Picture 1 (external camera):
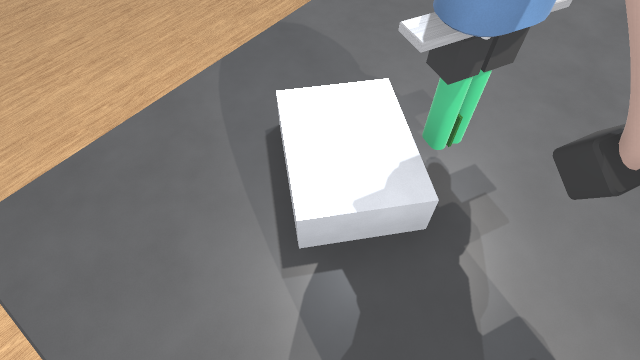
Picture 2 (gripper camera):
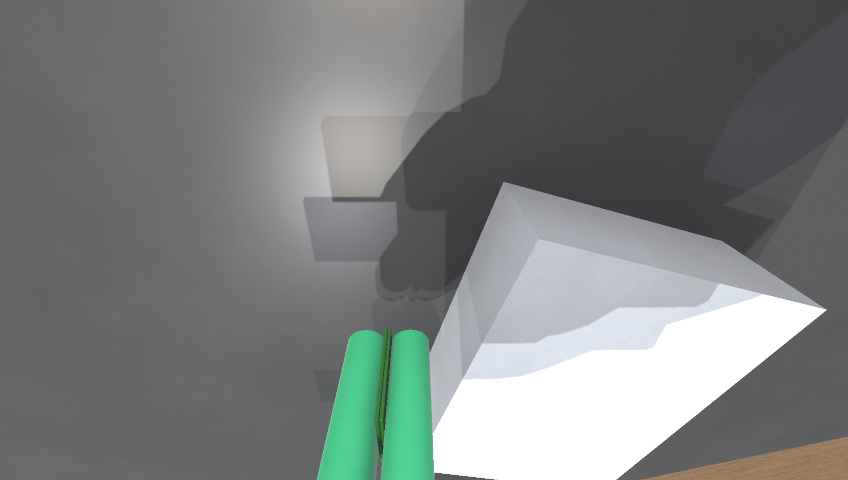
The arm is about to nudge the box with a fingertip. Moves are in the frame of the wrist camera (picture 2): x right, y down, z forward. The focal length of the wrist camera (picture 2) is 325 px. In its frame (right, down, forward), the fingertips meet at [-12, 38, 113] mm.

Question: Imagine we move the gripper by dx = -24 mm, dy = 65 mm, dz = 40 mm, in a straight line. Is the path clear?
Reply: Yes.
